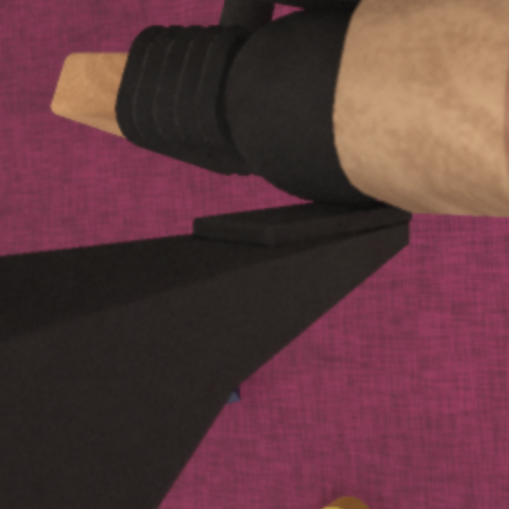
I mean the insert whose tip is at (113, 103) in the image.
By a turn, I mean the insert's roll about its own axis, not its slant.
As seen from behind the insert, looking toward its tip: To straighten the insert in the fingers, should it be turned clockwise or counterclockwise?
counterclockwise

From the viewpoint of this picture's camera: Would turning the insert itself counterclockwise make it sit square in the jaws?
yes

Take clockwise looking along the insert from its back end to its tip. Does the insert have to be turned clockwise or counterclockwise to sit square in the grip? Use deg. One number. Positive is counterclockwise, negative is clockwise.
17.0
